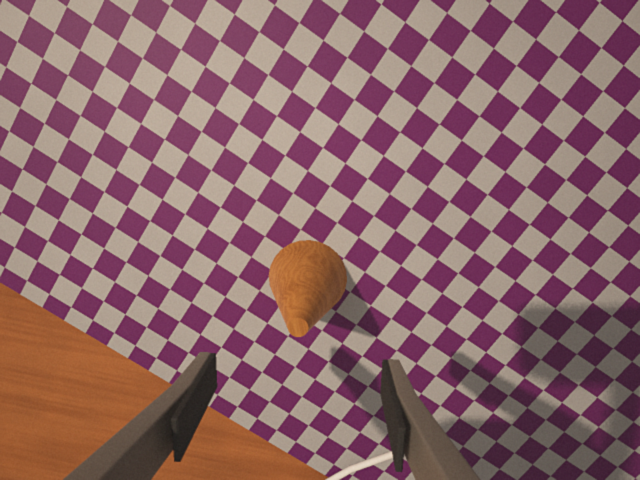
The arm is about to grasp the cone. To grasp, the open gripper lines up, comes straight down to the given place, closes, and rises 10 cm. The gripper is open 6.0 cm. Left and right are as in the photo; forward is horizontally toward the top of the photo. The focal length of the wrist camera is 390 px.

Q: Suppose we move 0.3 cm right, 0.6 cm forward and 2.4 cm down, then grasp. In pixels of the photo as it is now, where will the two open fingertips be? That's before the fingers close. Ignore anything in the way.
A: [238, 326] and [381, 331]

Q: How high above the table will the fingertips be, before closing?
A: 6.0 cm

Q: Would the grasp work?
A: Yes.

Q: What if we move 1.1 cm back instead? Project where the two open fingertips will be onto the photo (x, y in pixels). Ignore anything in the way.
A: [218, 397] and [380, 404]

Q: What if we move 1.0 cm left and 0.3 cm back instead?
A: [191, 377] and [353, 384]

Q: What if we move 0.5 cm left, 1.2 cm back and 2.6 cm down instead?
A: [224, 362] and [361, 368]

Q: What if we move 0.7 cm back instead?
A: [218, 386] and [380, 392]

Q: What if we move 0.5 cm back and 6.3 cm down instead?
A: [252, 313] and [366, 317]

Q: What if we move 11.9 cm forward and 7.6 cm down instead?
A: [247, 67] and [370, 69]

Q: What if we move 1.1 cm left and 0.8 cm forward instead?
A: [185, 348] and [350, 354]
